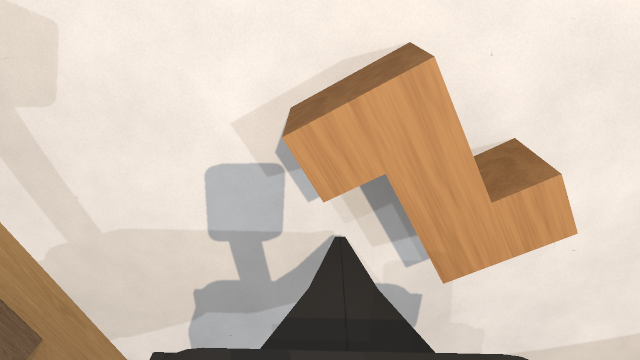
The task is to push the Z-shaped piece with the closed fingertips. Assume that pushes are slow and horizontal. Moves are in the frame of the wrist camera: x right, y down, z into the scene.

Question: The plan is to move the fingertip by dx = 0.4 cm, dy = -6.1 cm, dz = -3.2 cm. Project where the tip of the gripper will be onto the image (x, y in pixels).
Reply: (355, 103)

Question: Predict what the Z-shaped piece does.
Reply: It slides, and turns clockwise by about 30° (seen from above).

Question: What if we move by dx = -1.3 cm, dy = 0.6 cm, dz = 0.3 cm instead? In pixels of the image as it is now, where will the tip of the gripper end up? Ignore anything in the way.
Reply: (312, 253)

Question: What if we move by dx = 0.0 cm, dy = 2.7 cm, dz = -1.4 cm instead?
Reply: (341, 308)
